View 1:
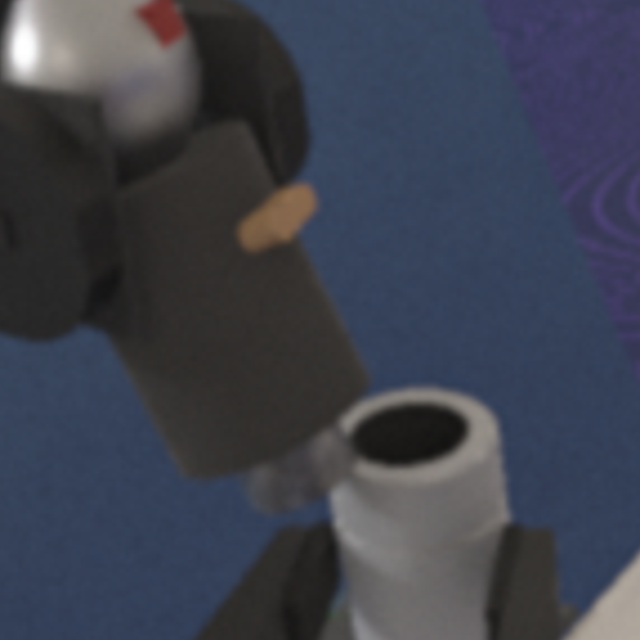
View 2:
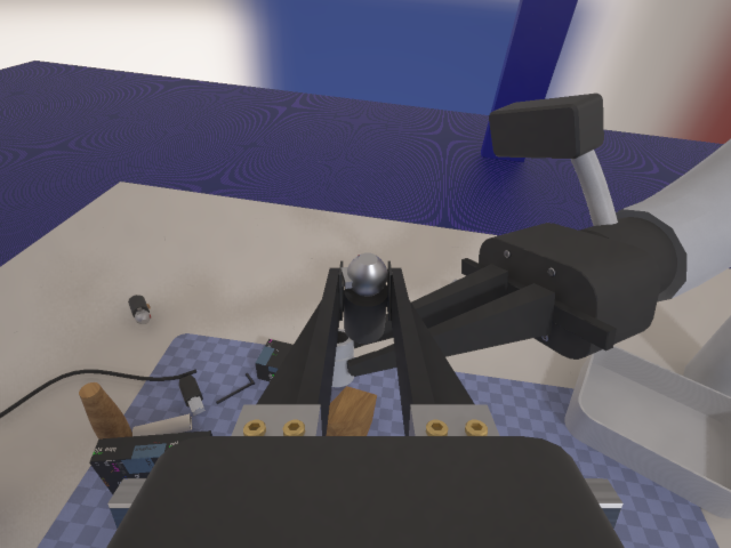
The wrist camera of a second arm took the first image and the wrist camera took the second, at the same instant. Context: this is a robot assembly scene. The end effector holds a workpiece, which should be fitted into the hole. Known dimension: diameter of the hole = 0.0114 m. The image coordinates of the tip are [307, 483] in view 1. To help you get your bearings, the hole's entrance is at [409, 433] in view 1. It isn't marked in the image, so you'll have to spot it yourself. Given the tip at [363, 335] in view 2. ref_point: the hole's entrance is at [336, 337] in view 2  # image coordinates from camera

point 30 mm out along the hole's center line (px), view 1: [369, 142]
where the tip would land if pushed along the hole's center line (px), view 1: [310, 501]
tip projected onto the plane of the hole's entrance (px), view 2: [363, 339]
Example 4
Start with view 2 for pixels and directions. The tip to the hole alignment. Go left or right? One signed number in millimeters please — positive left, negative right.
13
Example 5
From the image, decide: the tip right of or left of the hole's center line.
right
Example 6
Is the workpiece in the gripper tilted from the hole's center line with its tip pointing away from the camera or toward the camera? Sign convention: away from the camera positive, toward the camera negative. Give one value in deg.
21
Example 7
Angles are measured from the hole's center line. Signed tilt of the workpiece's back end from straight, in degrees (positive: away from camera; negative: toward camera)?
-21°
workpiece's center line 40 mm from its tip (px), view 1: [100, 79]
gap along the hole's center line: 2 mm
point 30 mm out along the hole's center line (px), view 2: [334, 280]
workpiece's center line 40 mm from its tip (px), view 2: [367, 275]
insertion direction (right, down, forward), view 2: [0.00, 0.92, 0.38]
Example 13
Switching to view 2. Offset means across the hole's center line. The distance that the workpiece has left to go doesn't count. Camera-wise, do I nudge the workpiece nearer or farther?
farther
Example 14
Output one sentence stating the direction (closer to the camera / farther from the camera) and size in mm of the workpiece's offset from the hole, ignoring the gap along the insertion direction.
The workpiece is 3 mm closer to the camera.
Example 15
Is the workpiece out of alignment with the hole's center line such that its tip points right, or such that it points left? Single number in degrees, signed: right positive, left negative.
-1
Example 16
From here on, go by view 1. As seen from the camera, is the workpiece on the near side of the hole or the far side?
near
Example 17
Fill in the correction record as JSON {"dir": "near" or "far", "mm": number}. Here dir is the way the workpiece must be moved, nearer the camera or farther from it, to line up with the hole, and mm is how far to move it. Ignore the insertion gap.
{"dir": "far", "mm": 9}
